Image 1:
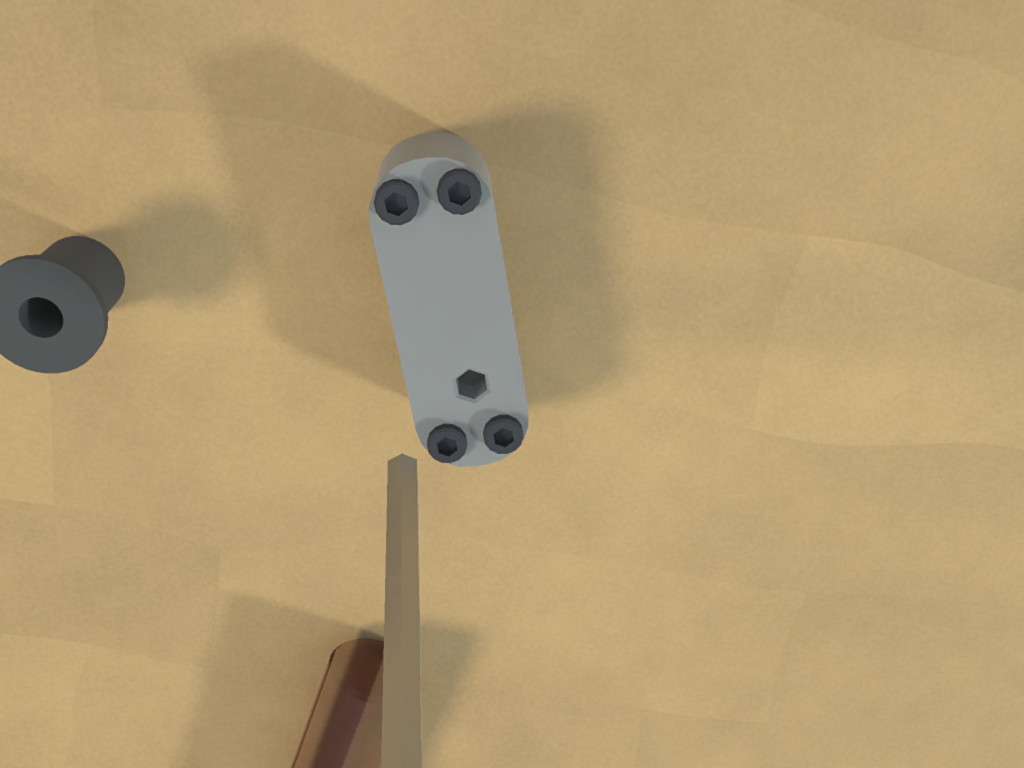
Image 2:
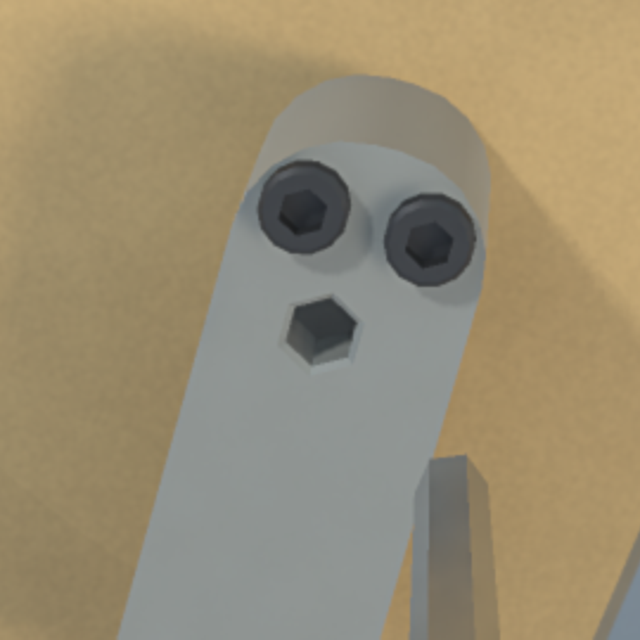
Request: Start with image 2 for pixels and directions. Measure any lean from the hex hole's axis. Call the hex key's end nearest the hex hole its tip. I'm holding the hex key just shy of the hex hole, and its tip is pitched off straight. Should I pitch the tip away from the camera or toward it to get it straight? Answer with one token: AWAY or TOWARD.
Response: TOWARD
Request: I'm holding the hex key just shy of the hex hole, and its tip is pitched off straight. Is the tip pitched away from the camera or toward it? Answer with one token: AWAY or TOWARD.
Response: AWAY
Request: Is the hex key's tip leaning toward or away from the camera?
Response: It's leaning away from the camera.
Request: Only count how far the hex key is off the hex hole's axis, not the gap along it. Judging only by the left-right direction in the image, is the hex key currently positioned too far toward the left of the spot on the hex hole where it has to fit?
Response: No
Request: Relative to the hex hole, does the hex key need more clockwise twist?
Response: No.
